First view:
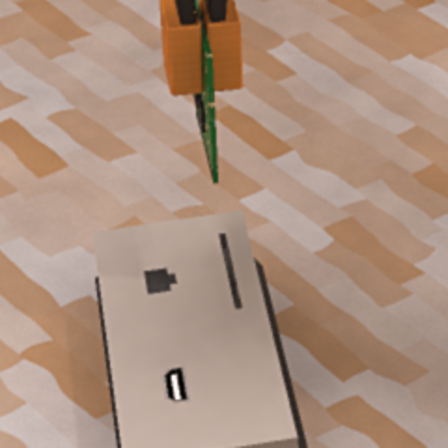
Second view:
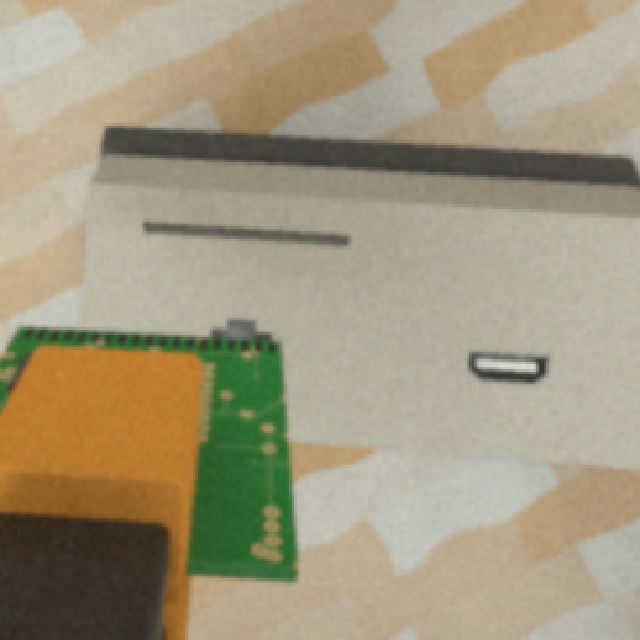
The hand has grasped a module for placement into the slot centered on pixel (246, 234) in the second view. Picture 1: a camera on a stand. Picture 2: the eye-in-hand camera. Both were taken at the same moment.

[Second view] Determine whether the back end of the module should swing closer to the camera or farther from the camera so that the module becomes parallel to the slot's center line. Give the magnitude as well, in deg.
2.8° farther
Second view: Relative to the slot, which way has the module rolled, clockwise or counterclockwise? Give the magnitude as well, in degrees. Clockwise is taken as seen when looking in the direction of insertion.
0.8° counterclockwise
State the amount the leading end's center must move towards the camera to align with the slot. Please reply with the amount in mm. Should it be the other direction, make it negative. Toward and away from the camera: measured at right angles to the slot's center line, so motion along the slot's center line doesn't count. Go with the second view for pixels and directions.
3.3
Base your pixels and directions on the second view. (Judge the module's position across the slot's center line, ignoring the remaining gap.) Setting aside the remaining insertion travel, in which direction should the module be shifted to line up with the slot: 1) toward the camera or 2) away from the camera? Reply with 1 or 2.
1
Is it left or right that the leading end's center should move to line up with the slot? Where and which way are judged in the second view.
Right
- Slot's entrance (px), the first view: [230, 270]
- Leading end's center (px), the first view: [207, 148]
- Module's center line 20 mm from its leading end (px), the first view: [204, 92]
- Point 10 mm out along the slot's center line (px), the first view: [227, 243]
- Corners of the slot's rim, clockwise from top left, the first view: [218, 233], [225, 232], [242, 308], [235, 309]
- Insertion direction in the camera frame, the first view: [0.04, 0.83, 0.55]
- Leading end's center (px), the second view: [149, 338]
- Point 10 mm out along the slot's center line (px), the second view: [245, 256]
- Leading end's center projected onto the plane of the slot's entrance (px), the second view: [173, 240]
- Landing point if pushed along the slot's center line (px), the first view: [217, 245]
